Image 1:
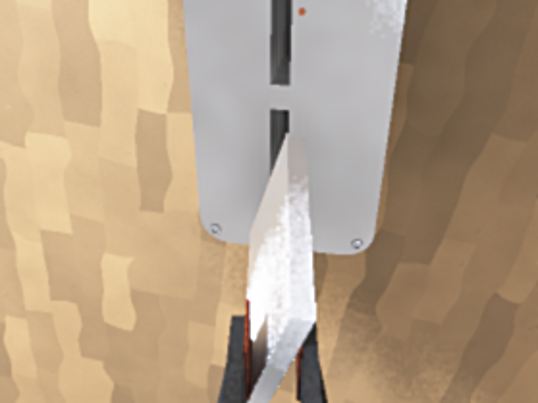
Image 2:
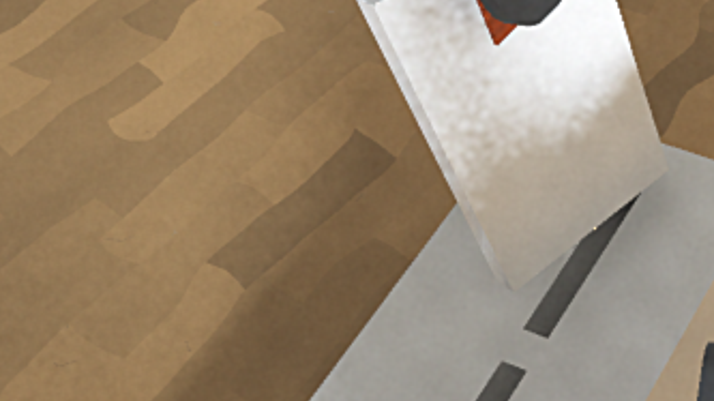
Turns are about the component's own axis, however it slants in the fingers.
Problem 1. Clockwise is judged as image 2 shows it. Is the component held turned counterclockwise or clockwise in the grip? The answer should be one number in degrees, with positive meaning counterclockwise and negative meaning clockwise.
-17
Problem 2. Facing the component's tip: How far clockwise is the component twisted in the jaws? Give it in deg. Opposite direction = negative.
-17
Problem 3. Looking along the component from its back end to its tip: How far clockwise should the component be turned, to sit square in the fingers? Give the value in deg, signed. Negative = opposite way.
-17
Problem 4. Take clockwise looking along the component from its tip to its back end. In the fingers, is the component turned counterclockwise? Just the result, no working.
yes
